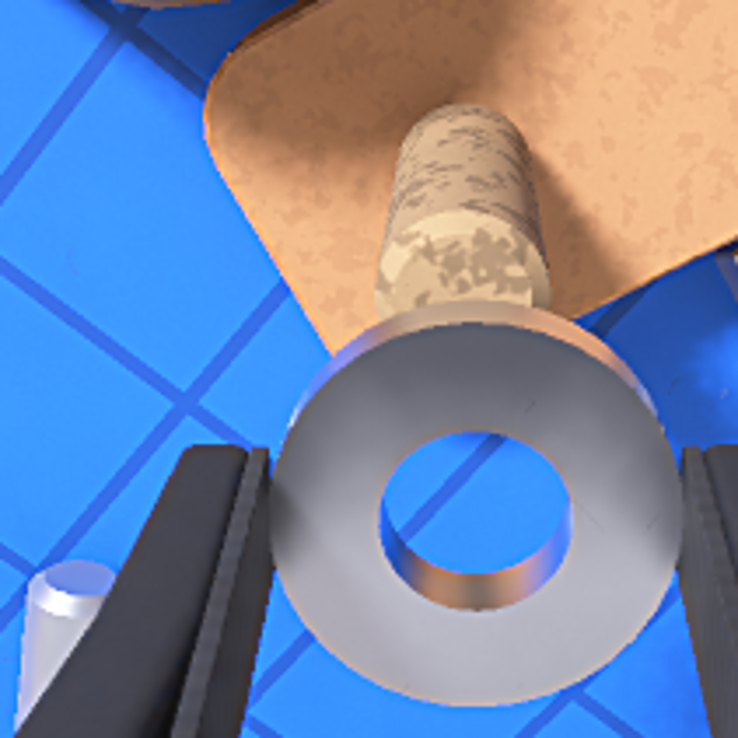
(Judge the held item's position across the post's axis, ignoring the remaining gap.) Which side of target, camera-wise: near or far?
Far.
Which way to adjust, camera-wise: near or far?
Near.
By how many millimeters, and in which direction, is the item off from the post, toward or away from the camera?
14.5 mm away from the camera
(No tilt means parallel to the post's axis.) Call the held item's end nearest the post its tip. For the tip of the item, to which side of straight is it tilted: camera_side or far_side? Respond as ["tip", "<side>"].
["tip", "far_side"]
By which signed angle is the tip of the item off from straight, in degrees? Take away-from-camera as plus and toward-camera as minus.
+4°
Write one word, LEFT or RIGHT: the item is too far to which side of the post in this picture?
RIGHT
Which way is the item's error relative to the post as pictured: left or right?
Right
